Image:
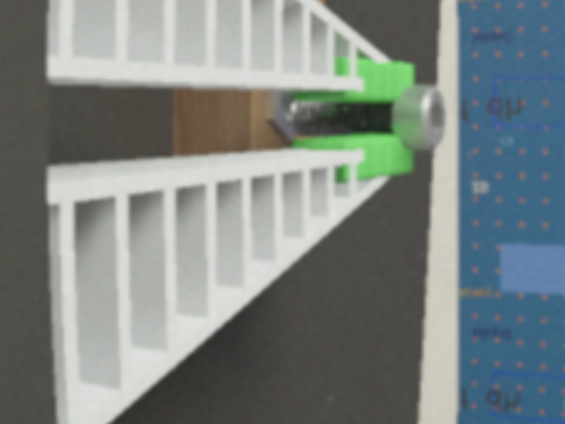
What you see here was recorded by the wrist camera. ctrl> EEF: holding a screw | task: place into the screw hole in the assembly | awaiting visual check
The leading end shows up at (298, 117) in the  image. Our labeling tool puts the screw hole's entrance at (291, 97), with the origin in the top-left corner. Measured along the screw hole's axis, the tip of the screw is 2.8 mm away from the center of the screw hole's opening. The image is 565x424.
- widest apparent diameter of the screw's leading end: 38 px
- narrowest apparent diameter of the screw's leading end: 17 px
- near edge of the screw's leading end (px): (289, 117)
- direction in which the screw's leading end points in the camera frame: [-0.92, 0.00, 0.39]
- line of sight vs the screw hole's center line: 62 degrees
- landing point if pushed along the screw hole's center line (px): (286, 117)
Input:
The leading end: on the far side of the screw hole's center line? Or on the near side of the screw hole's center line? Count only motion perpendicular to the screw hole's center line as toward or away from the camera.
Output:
near side
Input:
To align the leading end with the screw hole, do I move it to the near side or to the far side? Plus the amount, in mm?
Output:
2.1 mm to the far side
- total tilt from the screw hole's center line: 0 degrees
